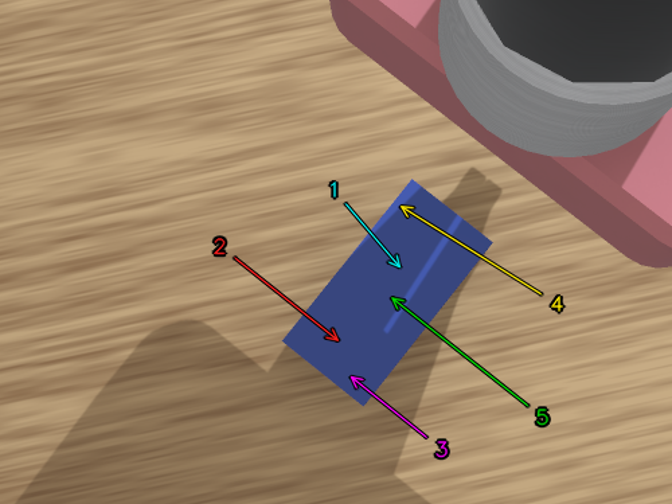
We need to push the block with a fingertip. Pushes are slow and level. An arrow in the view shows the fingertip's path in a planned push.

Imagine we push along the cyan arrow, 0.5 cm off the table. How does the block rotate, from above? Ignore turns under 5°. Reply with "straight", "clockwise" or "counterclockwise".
clockwise
